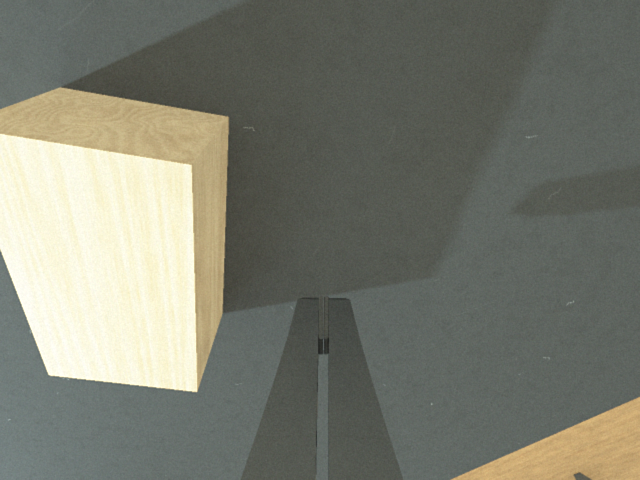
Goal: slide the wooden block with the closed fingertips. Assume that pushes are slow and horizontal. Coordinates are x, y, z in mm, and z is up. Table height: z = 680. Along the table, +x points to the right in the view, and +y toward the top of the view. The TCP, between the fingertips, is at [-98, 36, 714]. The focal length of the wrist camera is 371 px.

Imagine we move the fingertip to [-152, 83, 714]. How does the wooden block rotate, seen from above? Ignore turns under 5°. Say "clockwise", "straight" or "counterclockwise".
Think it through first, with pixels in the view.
The push goes from [323, 305] to [128, 177].
In the view, it goes mostly left.
The center of mass is at [134, 252]. Projected to the push's height, it's at [116, 276].
The push's line passes above the center of mass.
Pushing left, above the center of mass, turns it counterclockwise.
Answer: counterclockwise
